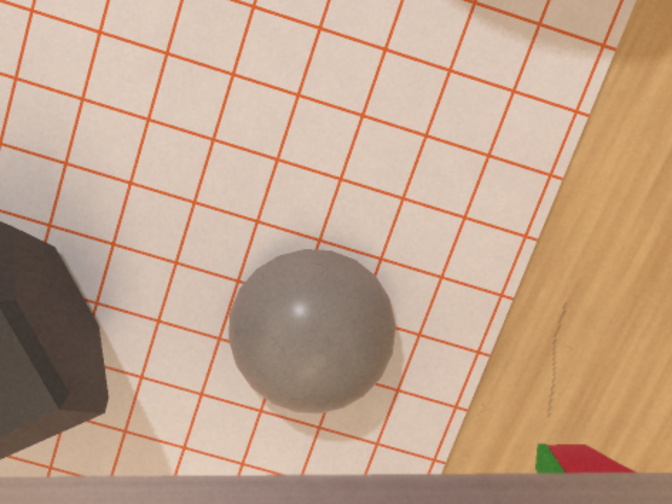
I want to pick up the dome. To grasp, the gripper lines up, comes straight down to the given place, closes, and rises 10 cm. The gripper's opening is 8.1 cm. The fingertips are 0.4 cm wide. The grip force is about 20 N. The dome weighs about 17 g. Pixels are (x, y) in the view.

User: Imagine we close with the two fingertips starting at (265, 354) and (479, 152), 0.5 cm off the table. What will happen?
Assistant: A finger hits the dome on the way in.
